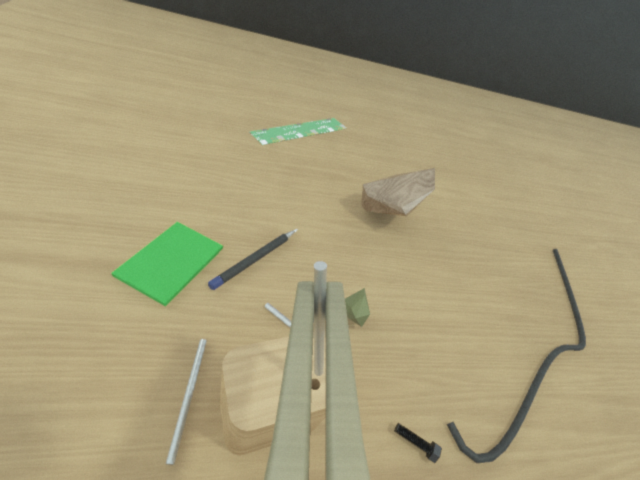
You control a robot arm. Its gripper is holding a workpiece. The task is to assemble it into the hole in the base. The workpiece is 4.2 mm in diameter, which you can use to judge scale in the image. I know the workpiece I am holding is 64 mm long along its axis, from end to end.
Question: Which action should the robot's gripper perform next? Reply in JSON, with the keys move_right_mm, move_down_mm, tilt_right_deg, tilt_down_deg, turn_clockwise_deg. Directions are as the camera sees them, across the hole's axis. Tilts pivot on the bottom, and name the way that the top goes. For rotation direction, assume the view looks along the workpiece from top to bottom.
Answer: {"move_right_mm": 1.4, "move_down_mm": 0.5, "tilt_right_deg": 13, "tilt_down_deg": 8, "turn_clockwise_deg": 0}
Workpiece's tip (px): (318, 371)
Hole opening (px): (314, 384)
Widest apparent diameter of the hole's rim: 12 px
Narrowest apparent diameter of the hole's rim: 11 px
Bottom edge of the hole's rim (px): (314, 390)
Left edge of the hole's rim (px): (309, 383)
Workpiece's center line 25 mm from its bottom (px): (319, 337)
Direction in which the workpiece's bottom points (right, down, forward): [-0.01, 0.78, 0.62]
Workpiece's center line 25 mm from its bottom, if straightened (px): (334, 346)
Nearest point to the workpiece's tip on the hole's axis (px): (321, 373)
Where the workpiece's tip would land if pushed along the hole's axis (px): (311, 382)
